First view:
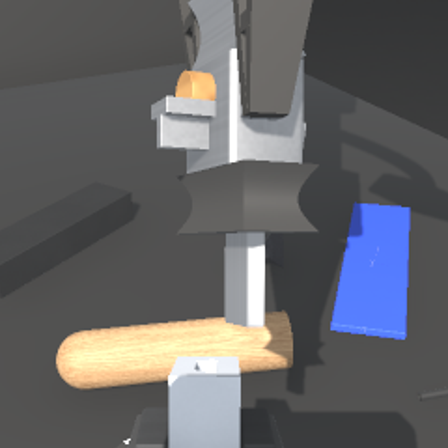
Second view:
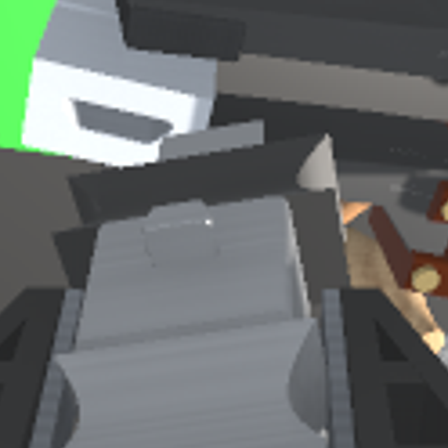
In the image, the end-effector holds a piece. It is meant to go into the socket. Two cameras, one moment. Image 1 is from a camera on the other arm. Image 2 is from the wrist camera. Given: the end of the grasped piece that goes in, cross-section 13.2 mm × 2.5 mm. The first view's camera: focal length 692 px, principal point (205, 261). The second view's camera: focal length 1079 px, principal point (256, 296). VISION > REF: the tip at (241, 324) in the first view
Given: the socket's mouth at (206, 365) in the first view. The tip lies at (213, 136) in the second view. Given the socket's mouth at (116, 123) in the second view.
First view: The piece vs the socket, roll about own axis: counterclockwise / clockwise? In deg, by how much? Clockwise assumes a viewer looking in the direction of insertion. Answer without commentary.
26° counterclockwise
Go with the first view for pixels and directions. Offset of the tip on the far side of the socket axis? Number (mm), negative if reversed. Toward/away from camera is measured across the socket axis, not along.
-12.3
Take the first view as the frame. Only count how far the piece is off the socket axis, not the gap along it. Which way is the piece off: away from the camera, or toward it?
toward
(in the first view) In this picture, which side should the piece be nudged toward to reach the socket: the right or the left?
It should be nudged toward the left.
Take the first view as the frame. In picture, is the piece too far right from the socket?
Yes
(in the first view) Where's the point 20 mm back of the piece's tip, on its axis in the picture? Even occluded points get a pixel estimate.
(241, 215)
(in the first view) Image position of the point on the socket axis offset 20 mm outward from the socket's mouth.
(207, 266)
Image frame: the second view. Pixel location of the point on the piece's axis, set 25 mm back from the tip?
(206, 249)
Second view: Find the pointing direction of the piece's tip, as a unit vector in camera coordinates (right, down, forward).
[0.00, -0.61, 0.80]
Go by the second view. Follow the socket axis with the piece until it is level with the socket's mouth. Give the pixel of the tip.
(216, 101)
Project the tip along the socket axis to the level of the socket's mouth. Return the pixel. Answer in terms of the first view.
(240, 377)
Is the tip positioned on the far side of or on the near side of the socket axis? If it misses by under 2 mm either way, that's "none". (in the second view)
Near side
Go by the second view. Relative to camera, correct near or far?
Far
